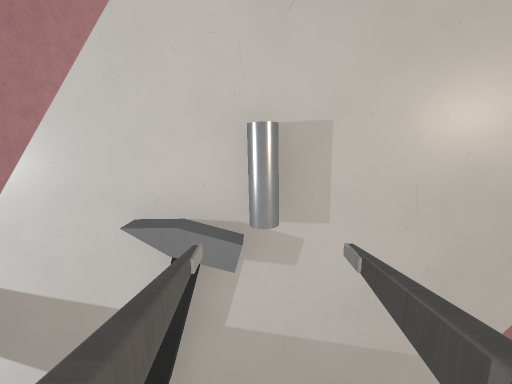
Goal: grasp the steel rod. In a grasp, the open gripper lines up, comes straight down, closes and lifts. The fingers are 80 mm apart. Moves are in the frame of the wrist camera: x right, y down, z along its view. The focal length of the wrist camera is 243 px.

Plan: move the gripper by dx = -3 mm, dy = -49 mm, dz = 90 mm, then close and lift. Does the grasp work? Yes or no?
Yes
